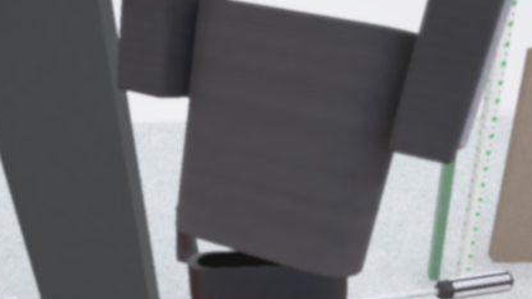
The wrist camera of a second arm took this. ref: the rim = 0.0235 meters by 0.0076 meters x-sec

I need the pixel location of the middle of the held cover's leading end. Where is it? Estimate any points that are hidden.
(266, 244)
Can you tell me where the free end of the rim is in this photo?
(267, 258)
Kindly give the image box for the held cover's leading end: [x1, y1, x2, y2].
[175, 216, 362, 278]
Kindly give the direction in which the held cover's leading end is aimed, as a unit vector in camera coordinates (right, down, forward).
[-0.17, 0.90, 0.40]
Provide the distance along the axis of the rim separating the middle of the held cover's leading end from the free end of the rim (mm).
2.7
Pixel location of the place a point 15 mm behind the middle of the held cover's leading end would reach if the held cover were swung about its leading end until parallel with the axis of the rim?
(263, 134)
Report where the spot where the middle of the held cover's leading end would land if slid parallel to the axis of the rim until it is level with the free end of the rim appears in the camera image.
(267, 263)
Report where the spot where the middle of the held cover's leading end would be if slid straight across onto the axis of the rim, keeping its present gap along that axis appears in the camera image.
(267, 240)
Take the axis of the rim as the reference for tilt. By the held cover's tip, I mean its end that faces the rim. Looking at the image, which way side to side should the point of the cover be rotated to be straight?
Right
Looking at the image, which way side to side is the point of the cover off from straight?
Left
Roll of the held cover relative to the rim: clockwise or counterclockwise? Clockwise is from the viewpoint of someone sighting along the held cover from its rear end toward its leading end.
clockwise
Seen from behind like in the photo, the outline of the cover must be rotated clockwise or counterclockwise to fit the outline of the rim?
counterclockwise
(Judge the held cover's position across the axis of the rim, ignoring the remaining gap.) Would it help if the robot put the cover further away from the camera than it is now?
Yes
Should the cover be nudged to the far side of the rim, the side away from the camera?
Yes
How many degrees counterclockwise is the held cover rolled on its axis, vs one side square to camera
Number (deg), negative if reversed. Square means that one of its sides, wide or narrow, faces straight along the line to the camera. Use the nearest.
-16.9
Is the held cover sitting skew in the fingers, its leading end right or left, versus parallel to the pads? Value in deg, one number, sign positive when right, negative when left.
0.0
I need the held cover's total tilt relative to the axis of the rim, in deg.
11.7
